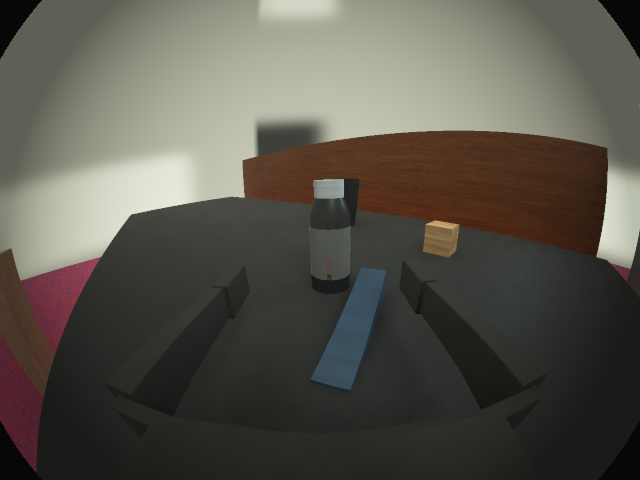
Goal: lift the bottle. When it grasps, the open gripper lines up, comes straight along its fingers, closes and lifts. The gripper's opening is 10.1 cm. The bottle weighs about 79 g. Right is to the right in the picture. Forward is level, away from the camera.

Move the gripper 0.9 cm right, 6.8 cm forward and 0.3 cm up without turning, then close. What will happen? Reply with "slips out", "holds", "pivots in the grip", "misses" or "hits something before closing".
slips out

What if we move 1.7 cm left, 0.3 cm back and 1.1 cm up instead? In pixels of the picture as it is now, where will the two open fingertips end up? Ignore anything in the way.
[221, 264] and [378, 261]

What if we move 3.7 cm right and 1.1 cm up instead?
[302, 262] and [450, 256]

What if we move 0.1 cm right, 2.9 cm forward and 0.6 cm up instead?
[258, 255] and [389, 251]

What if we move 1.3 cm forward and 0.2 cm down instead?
[253, 272] and [394, 269]
